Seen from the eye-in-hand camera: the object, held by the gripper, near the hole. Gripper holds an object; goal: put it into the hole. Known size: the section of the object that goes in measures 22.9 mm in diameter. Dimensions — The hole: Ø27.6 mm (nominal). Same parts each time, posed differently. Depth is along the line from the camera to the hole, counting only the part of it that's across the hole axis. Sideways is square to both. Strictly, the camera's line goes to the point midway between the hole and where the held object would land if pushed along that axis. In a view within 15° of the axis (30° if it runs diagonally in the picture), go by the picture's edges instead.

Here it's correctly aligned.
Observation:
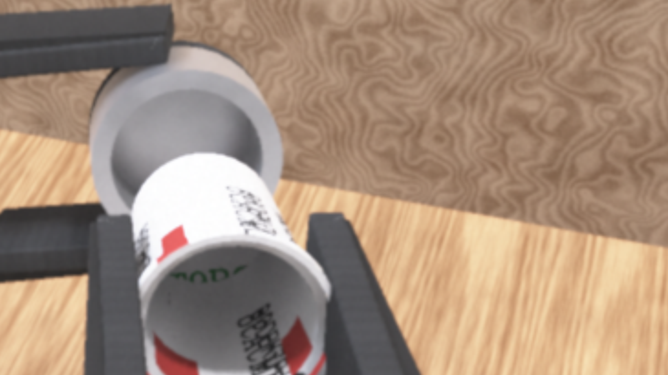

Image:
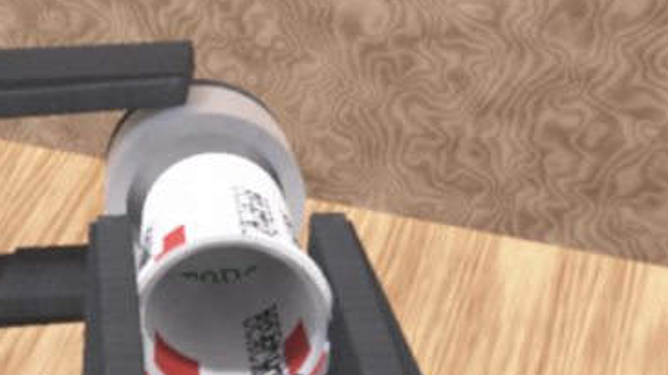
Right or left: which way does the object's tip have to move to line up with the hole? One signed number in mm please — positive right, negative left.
-1

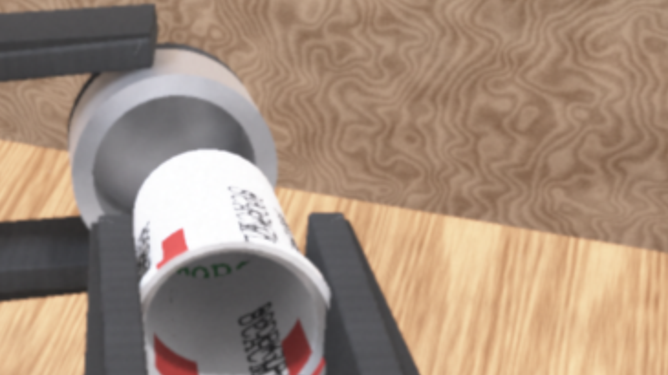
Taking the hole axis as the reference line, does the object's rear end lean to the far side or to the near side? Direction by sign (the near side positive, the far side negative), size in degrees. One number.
-1
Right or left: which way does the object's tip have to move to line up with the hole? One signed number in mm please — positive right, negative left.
-2

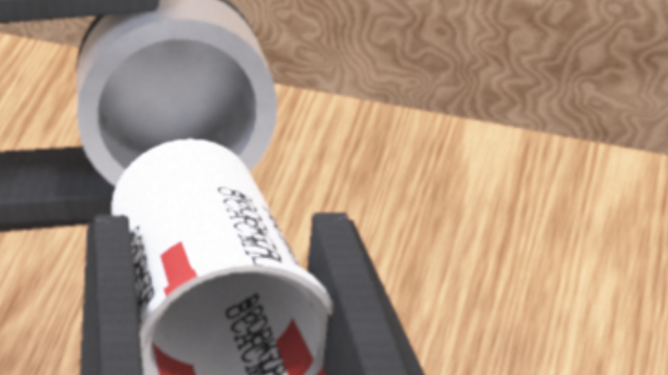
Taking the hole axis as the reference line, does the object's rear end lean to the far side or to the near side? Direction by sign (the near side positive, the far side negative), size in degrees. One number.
-5
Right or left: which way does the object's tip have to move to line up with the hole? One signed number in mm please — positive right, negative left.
2

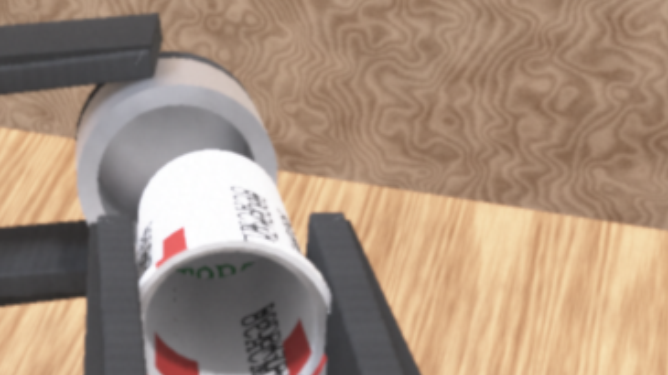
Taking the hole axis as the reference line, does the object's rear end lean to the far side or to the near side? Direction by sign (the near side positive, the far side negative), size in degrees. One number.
-1
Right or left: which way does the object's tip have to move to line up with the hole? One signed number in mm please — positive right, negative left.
-4

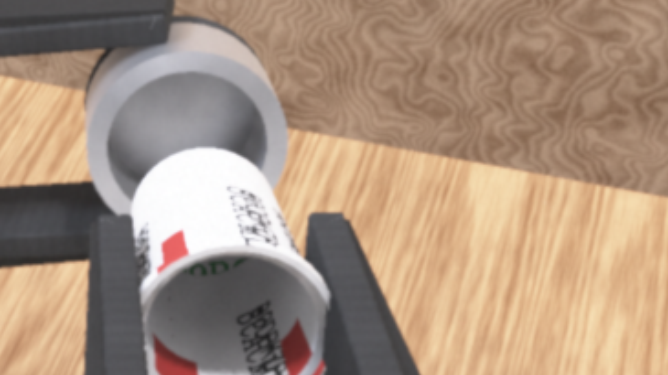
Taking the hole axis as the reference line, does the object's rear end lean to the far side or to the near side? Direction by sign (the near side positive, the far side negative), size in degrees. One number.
0
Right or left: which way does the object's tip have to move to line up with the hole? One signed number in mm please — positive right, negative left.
0

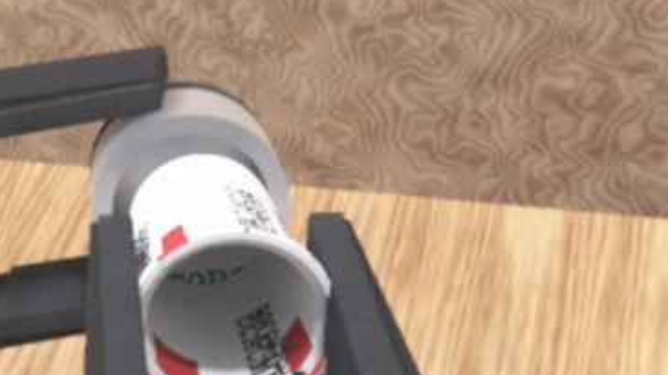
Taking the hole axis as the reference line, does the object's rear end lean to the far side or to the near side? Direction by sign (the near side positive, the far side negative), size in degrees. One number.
0

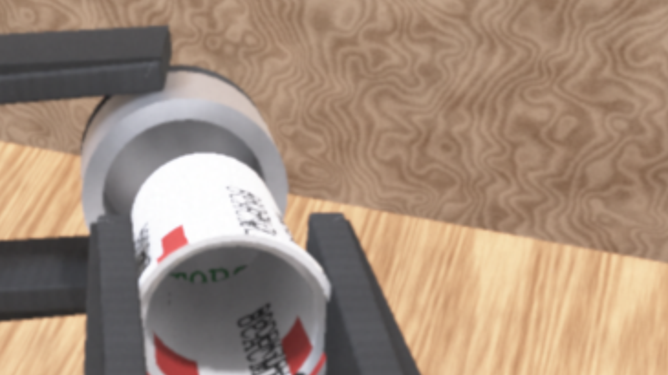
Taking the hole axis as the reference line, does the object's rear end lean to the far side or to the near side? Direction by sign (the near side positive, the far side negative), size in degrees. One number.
0
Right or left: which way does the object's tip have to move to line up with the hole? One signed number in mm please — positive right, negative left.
-2
